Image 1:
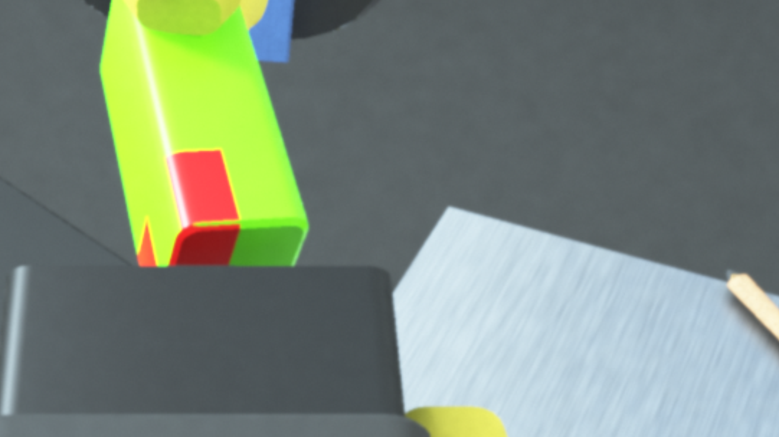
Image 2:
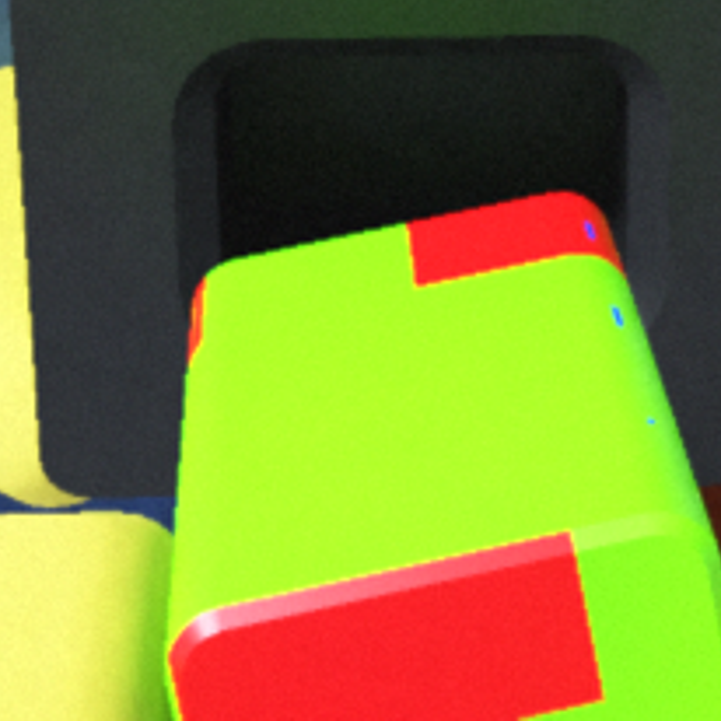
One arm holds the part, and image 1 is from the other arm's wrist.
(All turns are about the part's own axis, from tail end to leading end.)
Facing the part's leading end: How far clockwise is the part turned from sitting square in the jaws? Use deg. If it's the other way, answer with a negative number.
+11
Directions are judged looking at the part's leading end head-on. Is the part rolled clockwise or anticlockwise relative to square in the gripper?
clockwise
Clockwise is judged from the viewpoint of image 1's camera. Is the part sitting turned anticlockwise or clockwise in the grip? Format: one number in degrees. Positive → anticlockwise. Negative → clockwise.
-11
